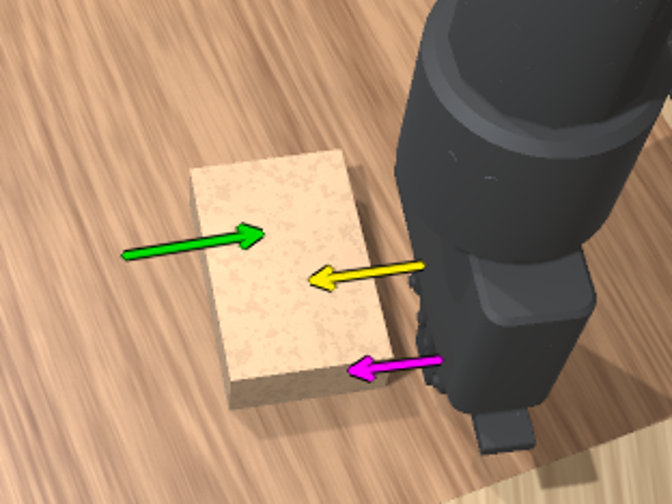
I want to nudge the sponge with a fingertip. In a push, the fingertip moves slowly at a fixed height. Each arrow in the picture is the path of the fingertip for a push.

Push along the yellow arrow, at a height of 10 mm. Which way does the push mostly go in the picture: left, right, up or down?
left

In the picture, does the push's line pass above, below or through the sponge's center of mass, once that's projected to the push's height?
Through it

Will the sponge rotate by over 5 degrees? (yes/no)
no
